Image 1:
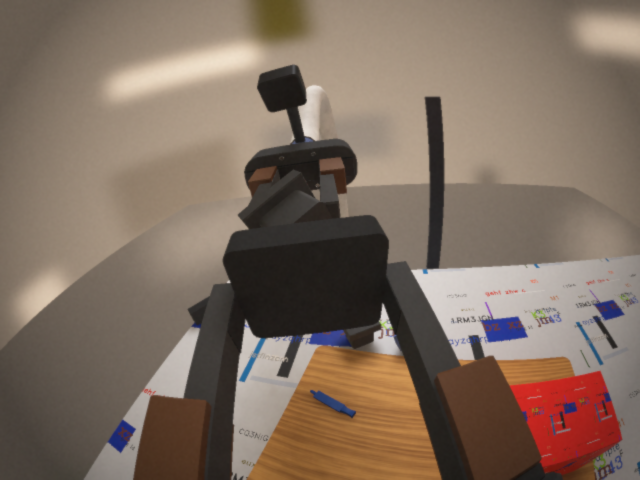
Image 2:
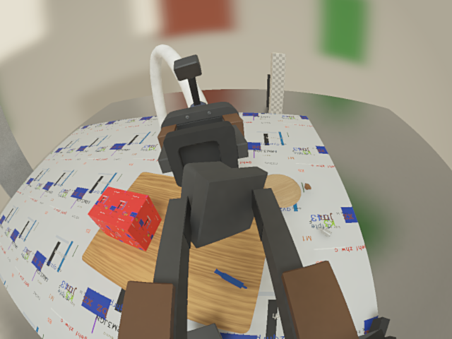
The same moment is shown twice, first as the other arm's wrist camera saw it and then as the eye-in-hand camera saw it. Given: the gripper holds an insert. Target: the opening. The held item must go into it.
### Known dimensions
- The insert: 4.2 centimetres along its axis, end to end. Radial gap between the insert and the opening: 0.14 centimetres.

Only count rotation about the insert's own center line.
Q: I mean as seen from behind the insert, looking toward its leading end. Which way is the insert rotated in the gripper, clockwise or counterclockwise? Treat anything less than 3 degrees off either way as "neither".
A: Clockwise
